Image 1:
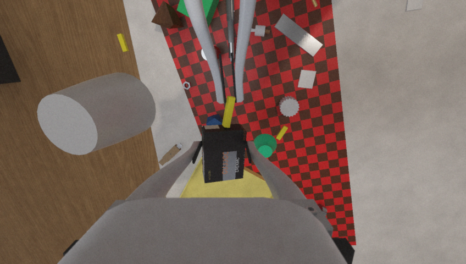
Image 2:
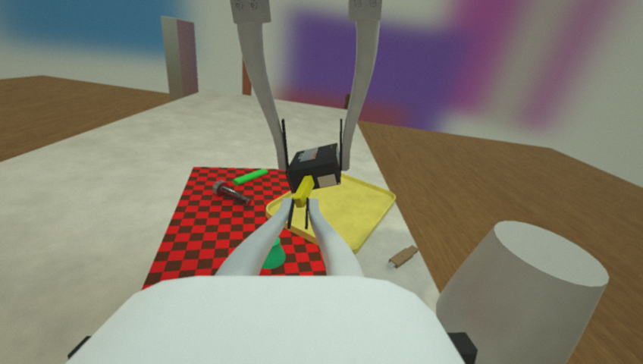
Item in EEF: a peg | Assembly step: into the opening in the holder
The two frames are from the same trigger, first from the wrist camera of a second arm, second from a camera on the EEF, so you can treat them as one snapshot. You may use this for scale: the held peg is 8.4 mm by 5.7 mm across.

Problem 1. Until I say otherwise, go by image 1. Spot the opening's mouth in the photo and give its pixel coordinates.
(226, 127)
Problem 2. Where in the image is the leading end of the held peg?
(225, 126)
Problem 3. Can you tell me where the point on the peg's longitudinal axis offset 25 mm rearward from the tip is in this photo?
(230, 99)
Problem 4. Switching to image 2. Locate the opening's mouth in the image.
(308, 180)
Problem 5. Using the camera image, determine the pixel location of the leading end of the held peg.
(309, 180)
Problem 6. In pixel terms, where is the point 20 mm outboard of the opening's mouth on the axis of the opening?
(304, 192)
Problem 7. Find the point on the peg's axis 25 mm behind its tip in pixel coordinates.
(299, 200)
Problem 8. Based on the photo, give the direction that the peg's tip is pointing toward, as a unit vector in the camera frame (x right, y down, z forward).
[0.24, -0.56, 0.80]
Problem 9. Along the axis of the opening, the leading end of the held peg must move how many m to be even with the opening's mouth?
0.0011 m
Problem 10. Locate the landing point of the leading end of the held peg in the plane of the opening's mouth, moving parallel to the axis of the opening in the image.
(309, 179)
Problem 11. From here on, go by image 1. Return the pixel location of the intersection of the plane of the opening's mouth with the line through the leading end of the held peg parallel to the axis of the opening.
(225, 127)
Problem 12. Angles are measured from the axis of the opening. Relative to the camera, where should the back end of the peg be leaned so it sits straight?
Toward the camera
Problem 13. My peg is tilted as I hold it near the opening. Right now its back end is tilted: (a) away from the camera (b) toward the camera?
a
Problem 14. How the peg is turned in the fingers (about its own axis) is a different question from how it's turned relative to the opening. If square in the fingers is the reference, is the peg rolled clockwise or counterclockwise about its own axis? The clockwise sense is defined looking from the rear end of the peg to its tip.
counterclockwise
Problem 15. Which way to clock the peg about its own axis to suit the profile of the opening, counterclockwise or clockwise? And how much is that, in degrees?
0 degrees
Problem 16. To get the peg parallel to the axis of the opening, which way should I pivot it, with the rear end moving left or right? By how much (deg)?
left, 9 degrees
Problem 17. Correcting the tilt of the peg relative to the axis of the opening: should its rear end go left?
yes
